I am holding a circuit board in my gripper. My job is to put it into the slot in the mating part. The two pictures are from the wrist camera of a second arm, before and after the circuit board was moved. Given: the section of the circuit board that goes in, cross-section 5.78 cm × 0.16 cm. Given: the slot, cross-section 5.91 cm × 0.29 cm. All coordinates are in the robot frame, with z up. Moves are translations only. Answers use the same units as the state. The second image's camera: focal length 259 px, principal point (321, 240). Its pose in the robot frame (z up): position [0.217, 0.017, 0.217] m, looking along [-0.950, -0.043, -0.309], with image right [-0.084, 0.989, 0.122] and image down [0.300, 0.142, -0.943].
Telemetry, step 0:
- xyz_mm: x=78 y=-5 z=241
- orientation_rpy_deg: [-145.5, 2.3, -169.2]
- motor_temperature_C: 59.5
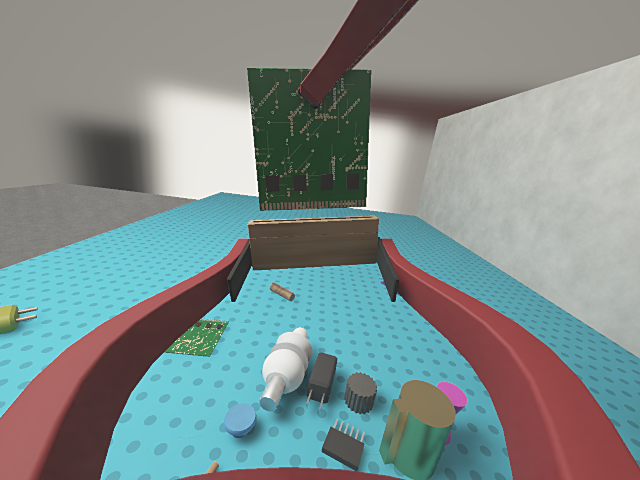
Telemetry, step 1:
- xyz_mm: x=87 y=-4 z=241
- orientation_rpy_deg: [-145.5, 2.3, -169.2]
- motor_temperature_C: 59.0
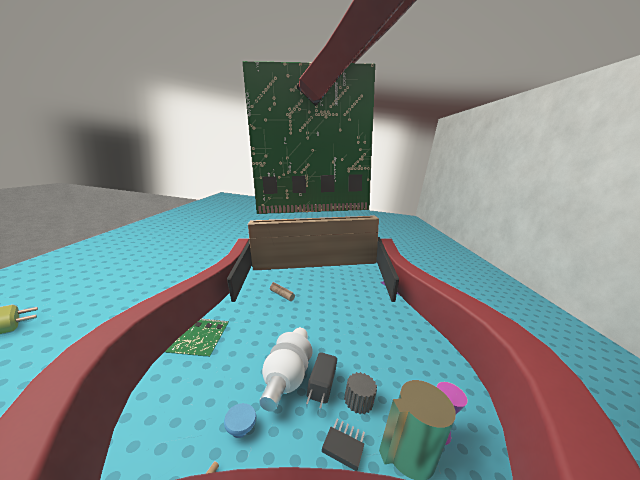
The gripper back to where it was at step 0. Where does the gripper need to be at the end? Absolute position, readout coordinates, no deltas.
x=78 y=-5 z=241
